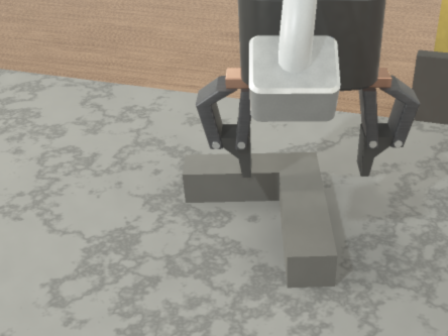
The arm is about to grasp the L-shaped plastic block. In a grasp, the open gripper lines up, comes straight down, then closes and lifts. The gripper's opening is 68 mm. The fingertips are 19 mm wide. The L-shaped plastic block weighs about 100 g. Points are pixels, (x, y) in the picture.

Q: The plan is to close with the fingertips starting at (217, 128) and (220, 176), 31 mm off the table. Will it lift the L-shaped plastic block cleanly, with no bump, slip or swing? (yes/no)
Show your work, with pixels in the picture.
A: Way in: clear.
Between the pads: nothing. They close 9 mm short of it.
Answer: no
